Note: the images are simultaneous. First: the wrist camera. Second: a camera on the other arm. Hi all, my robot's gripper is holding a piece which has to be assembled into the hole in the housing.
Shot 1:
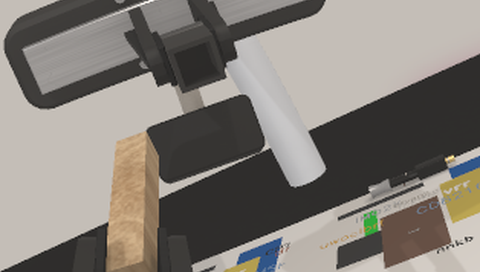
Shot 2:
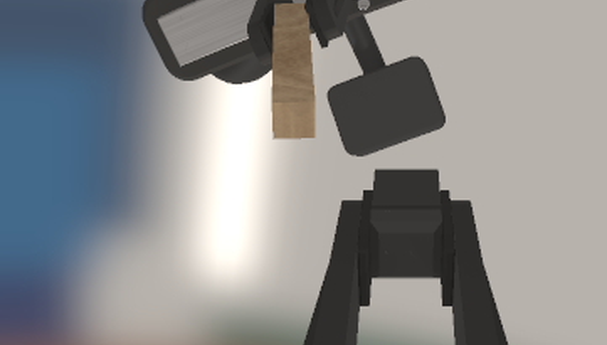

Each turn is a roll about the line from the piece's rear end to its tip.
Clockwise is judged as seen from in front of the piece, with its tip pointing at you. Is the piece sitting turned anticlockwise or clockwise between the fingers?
clockwise

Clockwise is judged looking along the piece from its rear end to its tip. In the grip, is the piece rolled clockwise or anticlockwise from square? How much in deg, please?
23° anticlockwise

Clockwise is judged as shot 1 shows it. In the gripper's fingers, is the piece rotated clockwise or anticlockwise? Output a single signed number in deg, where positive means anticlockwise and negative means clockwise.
23
